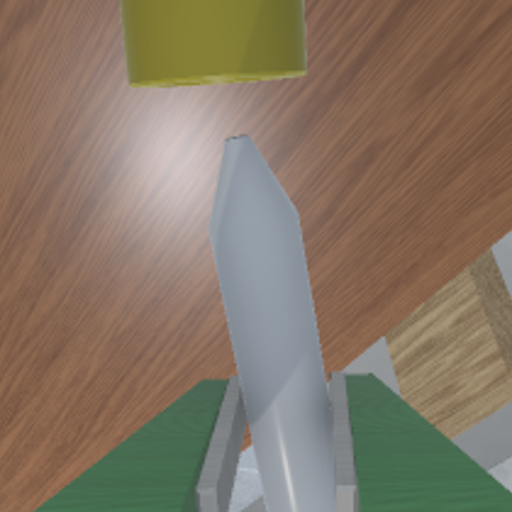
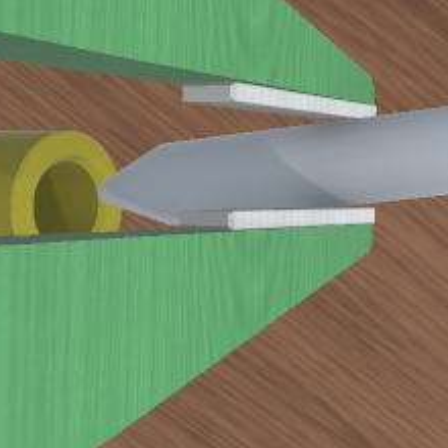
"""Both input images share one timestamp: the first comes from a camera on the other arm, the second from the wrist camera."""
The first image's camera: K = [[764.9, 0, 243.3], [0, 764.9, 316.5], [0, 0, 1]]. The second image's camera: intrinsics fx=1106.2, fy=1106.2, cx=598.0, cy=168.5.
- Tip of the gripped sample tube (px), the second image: (105, 192)
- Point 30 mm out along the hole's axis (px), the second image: (240, 207)
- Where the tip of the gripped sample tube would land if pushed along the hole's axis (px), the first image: (233, 80)
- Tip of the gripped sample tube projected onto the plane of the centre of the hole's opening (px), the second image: (66, 191)
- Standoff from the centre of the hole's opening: 7 mm

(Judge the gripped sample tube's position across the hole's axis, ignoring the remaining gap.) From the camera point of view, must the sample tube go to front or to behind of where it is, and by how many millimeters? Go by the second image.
To behind, 1 mm
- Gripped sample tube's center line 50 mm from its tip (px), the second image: (411, 155)

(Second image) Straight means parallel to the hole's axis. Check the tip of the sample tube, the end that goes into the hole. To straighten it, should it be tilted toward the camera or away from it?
Away from it
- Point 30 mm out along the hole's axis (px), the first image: (234, 302)
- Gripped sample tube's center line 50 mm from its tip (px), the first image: (299, 468)
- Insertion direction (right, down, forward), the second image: [-0.96, 0.00, 0.27]
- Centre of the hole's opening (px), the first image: (218, 81)
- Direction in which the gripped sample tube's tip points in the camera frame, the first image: [-0.19, -0.93, -0.31]

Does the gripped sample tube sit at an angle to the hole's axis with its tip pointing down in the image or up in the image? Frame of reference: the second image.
Down

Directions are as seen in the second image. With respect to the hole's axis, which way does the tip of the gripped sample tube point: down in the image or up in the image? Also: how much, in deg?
Down, 7°
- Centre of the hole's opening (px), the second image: (71, 205)
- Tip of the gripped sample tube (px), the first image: (237, 137)

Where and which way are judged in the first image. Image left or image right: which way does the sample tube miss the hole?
Image right
